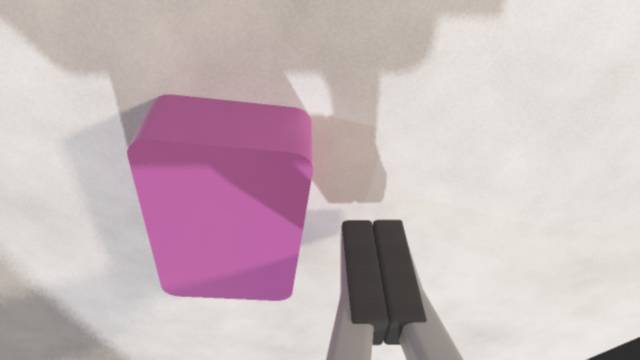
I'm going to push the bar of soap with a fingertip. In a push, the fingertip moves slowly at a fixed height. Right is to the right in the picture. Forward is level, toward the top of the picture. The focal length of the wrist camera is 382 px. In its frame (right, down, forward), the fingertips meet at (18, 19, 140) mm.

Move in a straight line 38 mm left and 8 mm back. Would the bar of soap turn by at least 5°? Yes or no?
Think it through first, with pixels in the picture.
The push goes from (370, 233) to (269, 249).
In the picture, it goes mostly left.
The center of mass is at (230, 212). Projected to the push's height, it's at (229, 218).
The push's line passes below the center of mass.
Pushing left, below the center of mass, turns it clockwise.
Answer: Yes

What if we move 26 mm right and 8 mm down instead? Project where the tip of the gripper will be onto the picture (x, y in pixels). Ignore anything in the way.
(434, 214)

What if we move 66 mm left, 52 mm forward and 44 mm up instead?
(70, 248)

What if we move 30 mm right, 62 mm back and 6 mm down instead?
(418, 303)
